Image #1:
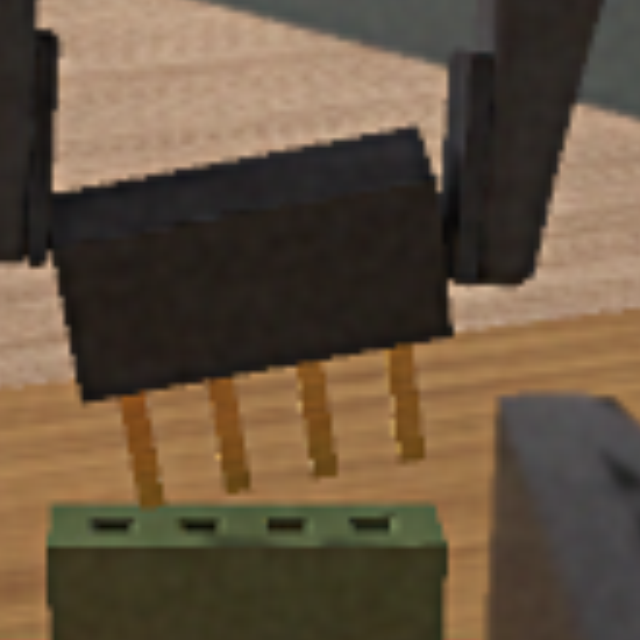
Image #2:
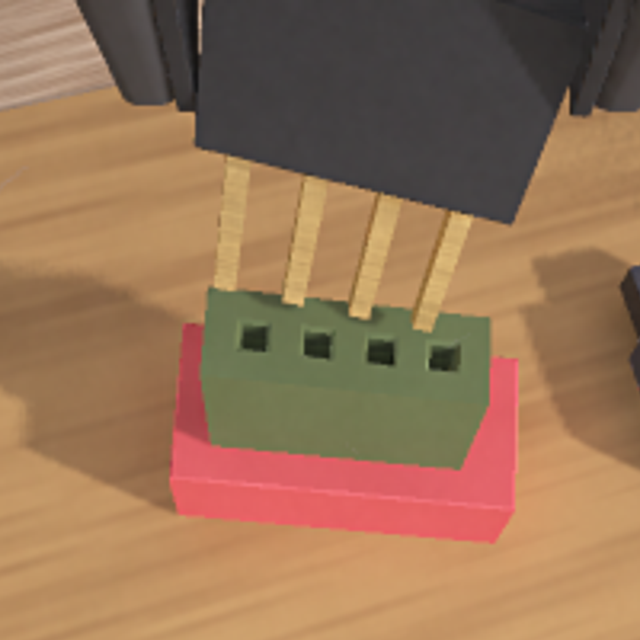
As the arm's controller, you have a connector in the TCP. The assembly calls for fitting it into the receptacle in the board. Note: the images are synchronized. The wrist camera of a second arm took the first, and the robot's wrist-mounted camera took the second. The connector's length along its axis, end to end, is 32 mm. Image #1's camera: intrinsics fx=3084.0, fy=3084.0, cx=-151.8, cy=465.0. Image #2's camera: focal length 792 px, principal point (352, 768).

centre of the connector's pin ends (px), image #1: (280, 477)
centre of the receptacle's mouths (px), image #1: (243, 524)
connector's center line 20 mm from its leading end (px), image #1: (252, 299)
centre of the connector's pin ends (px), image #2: (325, 304)
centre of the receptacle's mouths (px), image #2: (349, 345)
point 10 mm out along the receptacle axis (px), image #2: (356, 286)
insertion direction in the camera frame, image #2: [-0.09, 0.14, 0.99]
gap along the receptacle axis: 0.5 cm
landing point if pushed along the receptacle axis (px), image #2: (323, 332)
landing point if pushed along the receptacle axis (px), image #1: (280, 529)
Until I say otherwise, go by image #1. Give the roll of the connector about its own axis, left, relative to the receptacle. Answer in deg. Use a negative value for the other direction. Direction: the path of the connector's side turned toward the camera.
-4
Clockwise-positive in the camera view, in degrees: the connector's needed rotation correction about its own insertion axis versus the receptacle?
4°
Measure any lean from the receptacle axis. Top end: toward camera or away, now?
toward
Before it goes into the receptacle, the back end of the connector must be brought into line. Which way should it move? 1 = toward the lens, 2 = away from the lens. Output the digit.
2
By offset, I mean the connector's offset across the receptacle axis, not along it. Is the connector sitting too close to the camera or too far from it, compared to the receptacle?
Too close
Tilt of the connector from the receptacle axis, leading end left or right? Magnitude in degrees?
8° right
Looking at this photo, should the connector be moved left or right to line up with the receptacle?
It should be moved left.
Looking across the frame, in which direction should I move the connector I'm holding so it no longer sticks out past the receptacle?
To the left.
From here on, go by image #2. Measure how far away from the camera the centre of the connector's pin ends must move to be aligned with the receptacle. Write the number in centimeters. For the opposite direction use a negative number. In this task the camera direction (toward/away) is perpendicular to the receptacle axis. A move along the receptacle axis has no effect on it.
-0.1
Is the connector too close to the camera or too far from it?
Too far
